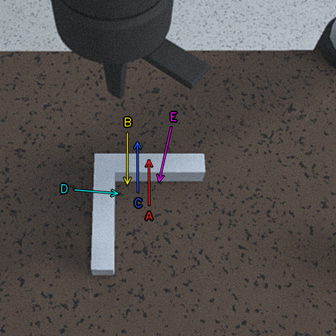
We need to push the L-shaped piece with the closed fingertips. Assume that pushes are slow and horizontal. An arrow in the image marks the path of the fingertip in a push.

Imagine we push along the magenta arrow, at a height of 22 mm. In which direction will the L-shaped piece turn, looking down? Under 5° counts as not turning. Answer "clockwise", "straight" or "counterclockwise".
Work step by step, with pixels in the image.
The push goes from (171, 127) to (159, 181).
In the image, it goes mostly down.
The center of mass is at (128, 192).
The push's line passes right of the center of mass.
Pushing down, right of the center of mass, turns it clockwise.
Answer: clockwise
